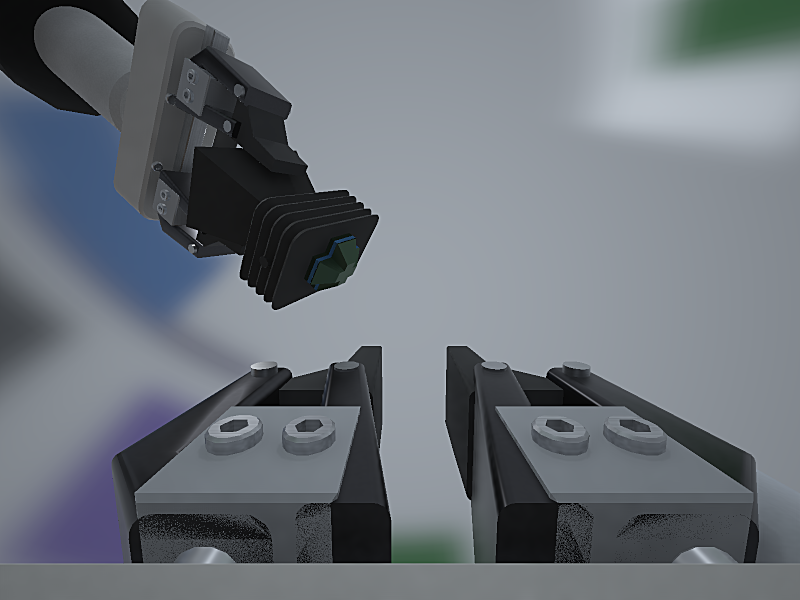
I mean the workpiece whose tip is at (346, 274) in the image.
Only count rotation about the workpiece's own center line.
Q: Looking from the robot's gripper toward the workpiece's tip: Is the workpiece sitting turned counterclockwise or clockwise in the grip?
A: clockwise
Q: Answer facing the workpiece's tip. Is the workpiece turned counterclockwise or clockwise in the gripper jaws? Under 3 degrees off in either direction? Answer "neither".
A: counterclockwise
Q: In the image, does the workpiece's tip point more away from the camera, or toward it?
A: toward
